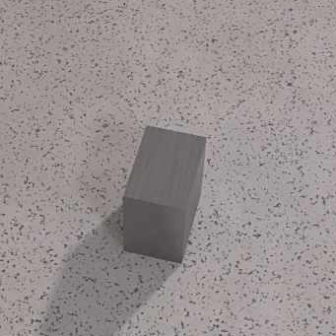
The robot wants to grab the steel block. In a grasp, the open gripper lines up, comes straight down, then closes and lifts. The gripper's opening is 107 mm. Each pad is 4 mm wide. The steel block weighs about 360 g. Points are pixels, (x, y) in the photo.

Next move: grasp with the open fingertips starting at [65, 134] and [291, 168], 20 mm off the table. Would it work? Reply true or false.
false
